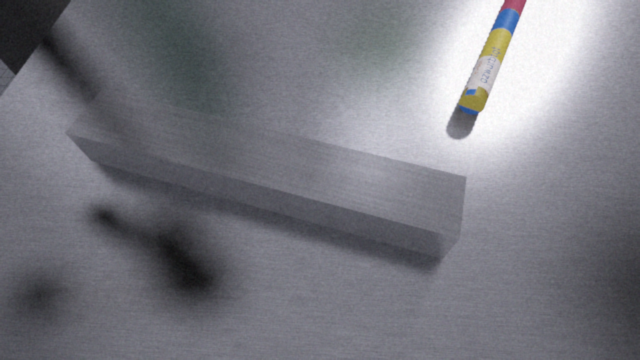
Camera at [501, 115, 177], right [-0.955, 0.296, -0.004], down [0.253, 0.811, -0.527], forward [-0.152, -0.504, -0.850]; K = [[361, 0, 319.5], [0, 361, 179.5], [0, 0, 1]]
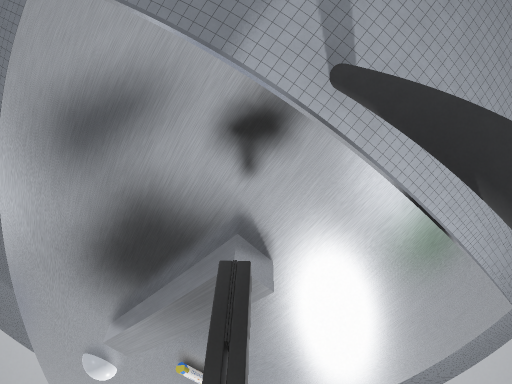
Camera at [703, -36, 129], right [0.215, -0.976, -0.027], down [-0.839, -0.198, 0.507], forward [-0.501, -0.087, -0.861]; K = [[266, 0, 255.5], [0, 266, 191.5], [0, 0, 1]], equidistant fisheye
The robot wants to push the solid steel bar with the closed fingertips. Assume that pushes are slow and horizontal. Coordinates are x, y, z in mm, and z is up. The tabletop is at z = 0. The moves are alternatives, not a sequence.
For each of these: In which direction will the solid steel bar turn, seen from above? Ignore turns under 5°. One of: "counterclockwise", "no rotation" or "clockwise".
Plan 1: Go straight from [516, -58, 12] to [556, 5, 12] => counterclockwise
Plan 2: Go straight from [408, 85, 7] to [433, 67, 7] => no rotation
